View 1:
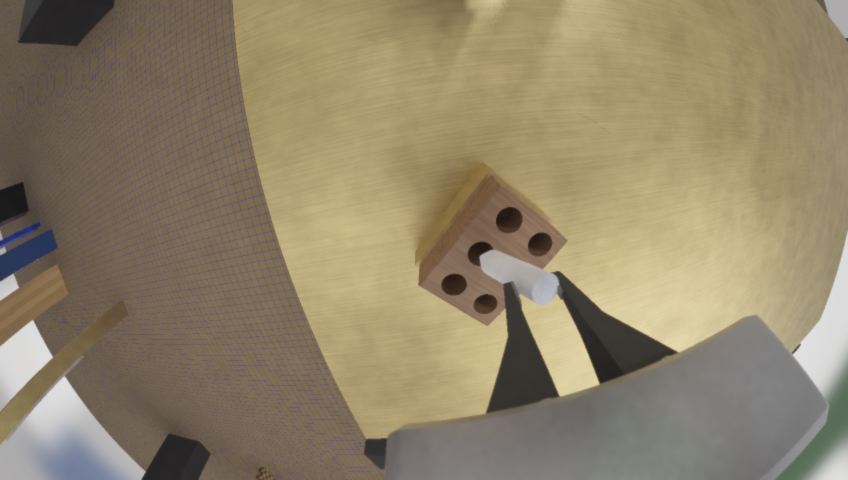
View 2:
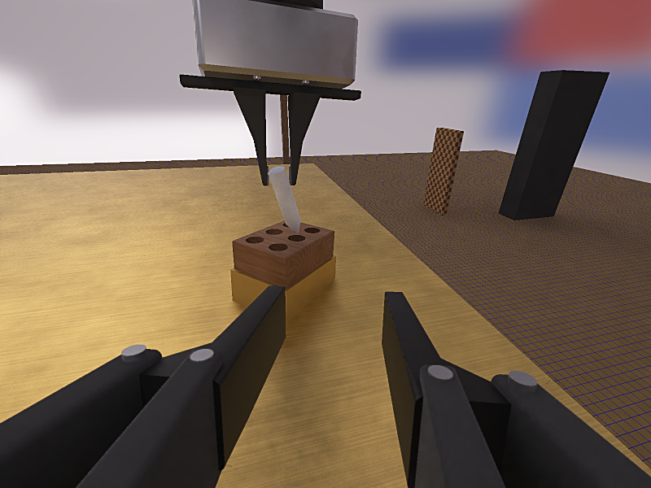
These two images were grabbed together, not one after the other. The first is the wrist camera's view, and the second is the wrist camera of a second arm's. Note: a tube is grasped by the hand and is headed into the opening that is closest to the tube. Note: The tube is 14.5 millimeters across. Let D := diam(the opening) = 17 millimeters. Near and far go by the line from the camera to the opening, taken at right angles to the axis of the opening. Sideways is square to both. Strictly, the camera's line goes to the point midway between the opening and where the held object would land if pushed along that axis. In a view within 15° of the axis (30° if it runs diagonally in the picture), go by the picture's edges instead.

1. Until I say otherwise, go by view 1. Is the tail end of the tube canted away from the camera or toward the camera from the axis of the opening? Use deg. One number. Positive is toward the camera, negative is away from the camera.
6.4

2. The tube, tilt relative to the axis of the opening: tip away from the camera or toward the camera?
away

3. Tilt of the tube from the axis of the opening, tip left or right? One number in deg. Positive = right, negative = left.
-19.8

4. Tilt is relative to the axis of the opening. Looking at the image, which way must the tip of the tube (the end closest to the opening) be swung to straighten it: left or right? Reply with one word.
right

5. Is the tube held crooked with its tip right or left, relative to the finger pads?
left
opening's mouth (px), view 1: (481,254)
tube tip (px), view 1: (482,257)
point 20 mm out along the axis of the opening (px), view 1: (486,269)
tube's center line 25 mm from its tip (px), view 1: (502,267)
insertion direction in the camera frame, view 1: [0.02, -0.39, 0.92]
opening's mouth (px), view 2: (296,238)
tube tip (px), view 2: (296,232)
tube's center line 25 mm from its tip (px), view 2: (289,210)
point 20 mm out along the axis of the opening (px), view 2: (296,218)
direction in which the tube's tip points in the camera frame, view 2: [0.21, 0.77, 0.60]
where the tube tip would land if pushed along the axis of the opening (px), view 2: (296,238)
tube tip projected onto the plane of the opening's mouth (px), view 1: (480,253)

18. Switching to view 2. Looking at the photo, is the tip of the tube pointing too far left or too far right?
It's pointing too far right.

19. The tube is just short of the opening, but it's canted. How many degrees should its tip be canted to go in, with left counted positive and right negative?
+16.1°

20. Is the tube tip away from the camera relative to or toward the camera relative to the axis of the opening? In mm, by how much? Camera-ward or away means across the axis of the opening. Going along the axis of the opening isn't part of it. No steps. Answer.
0 mm
